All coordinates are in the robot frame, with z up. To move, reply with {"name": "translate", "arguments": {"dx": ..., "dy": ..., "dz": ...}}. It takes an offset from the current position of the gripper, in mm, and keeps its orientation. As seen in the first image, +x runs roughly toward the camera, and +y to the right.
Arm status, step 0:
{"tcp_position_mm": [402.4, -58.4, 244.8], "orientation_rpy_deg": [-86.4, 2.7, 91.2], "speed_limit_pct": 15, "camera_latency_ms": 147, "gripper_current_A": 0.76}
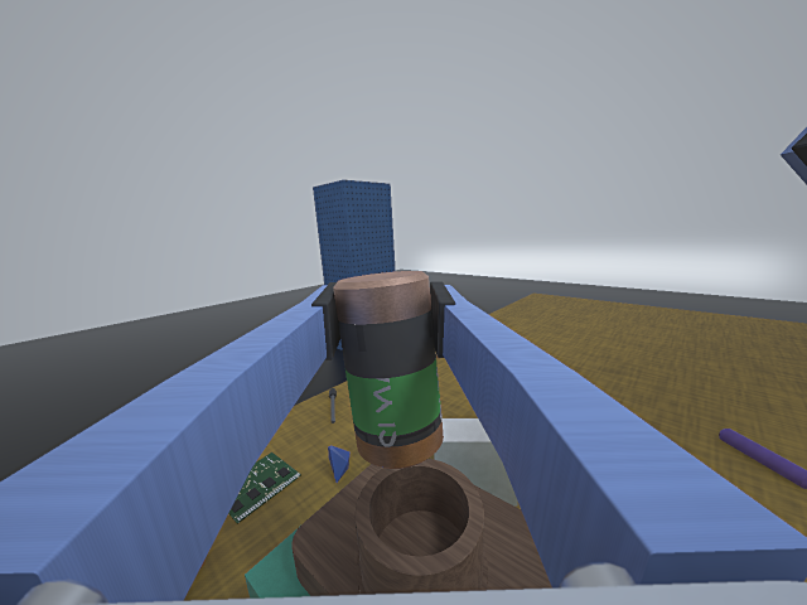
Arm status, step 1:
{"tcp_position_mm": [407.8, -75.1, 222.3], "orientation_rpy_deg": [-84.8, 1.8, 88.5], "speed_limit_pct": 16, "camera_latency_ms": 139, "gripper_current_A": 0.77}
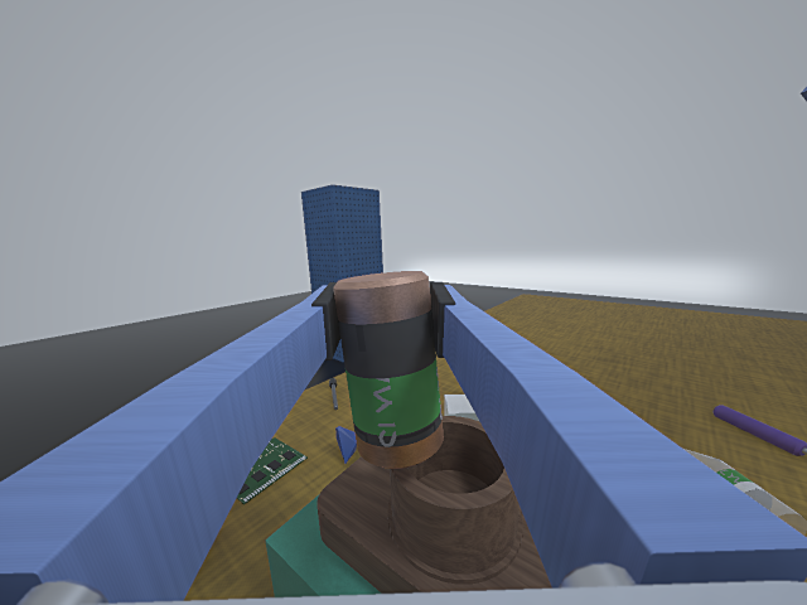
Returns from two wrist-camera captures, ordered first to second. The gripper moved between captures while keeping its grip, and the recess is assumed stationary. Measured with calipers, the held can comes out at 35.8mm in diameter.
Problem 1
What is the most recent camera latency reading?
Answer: 139 ms

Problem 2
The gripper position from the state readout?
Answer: [407.8, -75.1, 222.3]
